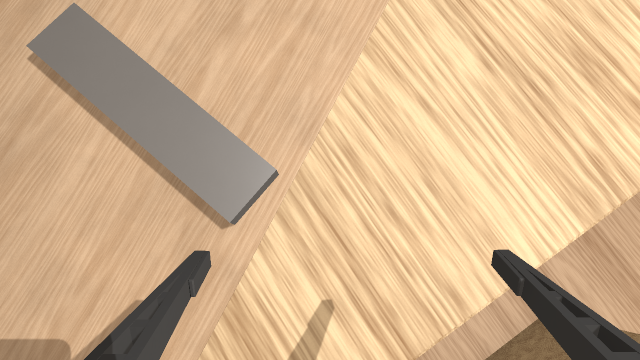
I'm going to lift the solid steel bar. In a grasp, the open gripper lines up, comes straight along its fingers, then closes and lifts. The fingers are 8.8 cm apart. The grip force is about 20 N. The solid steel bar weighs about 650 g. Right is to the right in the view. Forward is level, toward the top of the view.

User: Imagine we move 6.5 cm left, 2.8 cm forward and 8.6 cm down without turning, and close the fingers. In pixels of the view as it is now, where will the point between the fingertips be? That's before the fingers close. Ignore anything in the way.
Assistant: (220, 207)

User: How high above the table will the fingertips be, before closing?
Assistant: 1.2 cm

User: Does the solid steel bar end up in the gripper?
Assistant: No

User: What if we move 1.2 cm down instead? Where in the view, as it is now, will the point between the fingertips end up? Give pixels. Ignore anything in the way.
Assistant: (348, 257)

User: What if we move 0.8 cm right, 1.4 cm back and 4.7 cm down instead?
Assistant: (361, 290)
